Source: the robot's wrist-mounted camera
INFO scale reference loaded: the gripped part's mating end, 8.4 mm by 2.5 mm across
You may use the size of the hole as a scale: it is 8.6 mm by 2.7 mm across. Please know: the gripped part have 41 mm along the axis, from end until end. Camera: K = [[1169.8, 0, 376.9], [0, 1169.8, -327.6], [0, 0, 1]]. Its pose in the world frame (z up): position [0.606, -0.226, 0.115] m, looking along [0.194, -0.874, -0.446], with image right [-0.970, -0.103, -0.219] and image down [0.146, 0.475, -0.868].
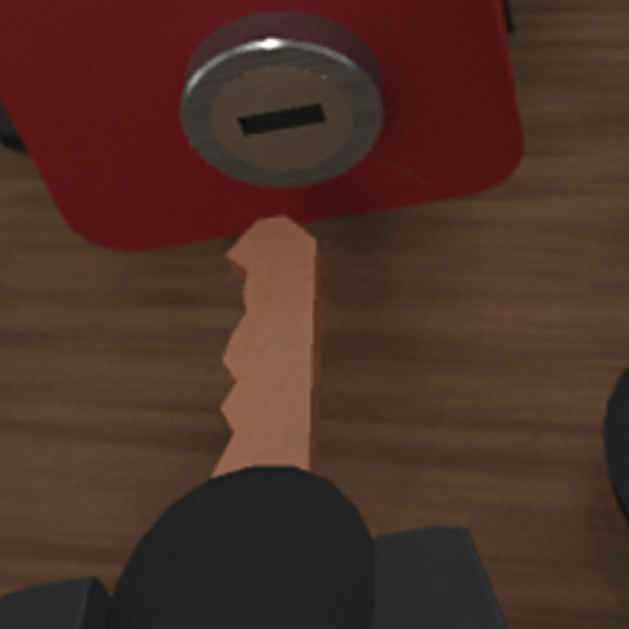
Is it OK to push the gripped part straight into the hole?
Yes. It's lined up and straight, so push it straight in.
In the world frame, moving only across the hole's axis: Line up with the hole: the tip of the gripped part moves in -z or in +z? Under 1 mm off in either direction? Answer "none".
none
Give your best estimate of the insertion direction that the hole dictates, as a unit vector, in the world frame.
[0.13, -0.99, 0.00]
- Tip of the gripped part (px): (275, 226)
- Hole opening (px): (282, 119)
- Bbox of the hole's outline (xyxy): [237, 102, 327, 136]
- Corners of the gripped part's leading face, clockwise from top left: (258, 220), (285, 215), (291, 233), (265, 238)
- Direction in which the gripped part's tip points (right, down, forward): [-0.02, -0.45, 0.89]
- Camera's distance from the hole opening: 12.6 cm
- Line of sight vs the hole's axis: 48°
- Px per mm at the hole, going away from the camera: 7.1
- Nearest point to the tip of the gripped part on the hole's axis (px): (274, 227)
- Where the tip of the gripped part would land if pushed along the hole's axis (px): (282, 118)
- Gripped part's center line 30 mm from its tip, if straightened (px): (249, 611)
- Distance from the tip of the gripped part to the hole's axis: 0.1 mm
